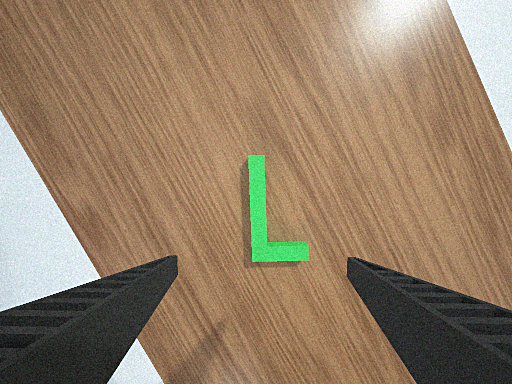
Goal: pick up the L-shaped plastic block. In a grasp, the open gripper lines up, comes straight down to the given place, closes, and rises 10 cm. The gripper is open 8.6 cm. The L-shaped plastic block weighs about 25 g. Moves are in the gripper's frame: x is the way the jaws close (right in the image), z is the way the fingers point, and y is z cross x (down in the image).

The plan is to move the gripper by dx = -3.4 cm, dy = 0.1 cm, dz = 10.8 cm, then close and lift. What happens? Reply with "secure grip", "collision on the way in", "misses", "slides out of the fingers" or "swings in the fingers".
secure grip
